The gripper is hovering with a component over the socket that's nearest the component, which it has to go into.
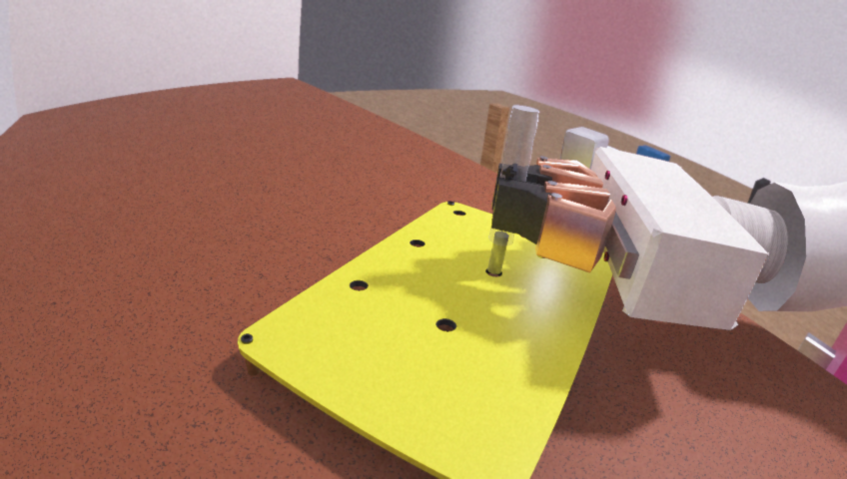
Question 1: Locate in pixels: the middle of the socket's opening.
(494, 272)
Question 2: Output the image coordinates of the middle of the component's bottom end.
(494, 270)
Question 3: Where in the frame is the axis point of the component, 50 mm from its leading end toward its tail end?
(512, 180)
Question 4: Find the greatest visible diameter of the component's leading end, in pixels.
14 px
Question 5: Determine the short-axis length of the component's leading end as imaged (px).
7 px
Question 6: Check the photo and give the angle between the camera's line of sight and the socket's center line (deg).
59°
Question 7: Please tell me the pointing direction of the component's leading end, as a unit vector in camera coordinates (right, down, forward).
[-0.10, 0.87, 0.48]
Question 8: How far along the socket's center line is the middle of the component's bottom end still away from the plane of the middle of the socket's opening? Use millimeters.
1 mm
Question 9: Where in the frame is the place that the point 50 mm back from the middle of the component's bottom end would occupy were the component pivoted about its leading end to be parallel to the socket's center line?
(512, 180)
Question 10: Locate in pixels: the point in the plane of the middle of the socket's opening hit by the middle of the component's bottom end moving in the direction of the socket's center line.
(494, 272)
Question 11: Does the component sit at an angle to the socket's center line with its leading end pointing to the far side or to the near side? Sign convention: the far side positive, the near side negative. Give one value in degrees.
0
